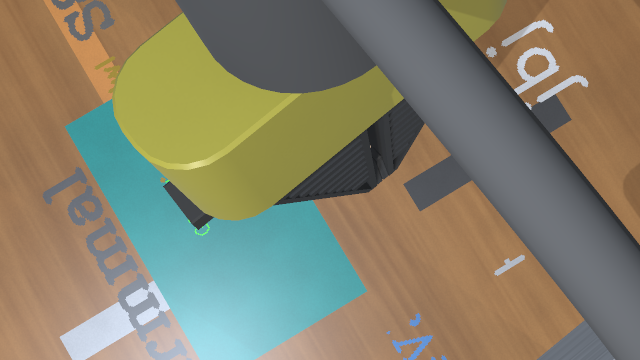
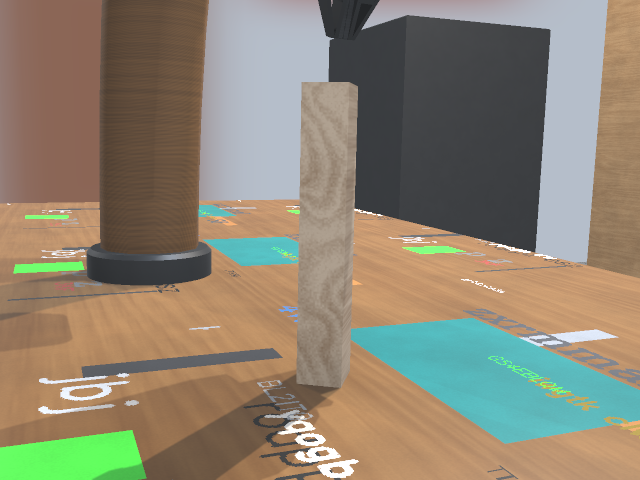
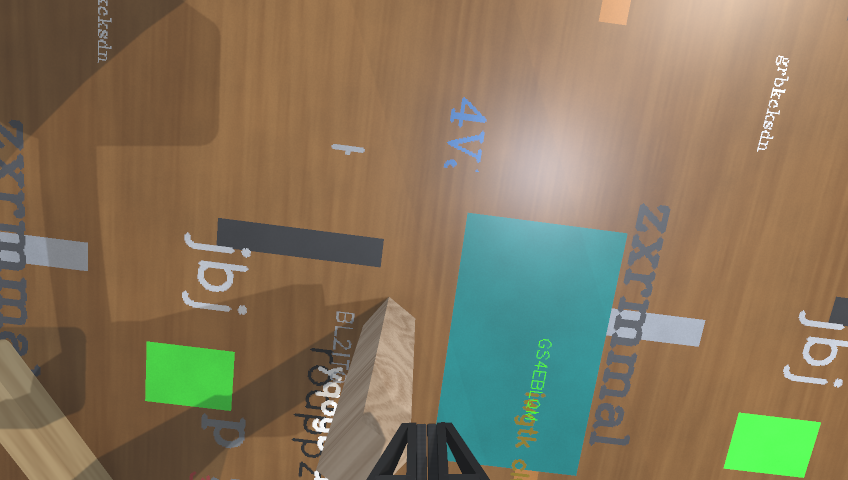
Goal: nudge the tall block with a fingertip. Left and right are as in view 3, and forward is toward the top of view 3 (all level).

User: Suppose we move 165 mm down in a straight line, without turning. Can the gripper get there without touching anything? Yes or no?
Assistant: No
